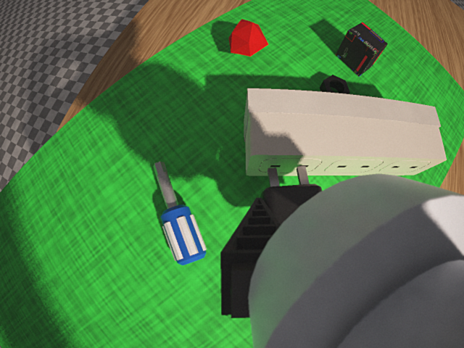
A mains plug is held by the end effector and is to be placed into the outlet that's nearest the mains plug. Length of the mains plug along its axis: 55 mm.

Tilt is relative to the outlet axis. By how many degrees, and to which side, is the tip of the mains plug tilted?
6° to the left
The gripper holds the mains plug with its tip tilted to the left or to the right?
The tip is tilted to the left.
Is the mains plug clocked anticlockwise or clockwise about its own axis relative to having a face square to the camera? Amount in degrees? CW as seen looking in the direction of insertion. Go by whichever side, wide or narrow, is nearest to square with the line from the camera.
16° clockwise
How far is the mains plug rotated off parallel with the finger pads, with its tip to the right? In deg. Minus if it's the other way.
-3
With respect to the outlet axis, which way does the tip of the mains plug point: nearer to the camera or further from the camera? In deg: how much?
12° further
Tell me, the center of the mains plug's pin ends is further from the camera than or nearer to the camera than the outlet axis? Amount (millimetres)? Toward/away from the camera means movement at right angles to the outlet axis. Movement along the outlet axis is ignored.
Unclear from this view: probably between 15.0 mm nearer and 4.0 mm nearer. A closer look or another angle would help.
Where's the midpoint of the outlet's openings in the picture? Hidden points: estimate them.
(289, 166)
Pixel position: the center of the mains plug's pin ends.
(286, 168)
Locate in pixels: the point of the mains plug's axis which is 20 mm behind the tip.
(291, 193)
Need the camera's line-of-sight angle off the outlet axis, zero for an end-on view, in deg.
73
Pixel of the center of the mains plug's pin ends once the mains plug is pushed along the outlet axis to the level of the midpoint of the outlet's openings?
(286, 164)
